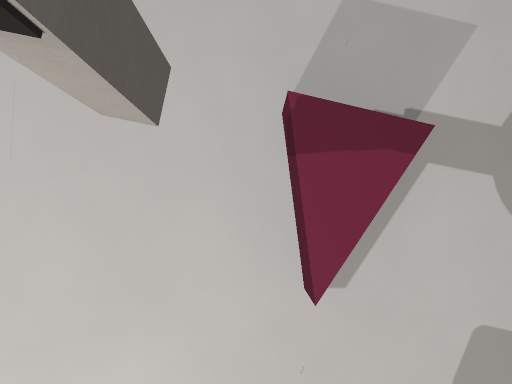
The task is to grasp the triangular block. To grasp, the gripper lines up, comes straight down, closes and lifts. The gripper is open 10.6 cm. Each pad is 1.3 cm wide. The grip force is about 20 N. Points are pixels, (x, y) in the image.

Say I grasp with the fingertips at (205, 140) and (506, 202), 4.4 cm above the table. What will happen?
The fingers miss it, and close on air.
